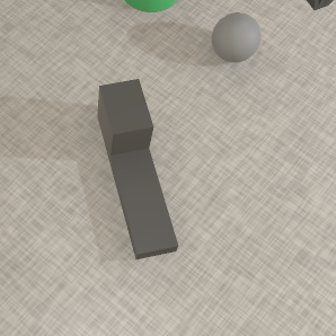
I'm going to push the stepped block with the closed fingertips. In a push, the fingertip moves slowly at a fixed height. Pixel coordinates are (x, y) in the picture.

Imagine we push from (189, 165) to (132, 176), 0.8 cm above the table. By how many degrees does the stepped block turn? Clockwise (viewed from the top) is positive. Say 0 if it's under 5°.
28
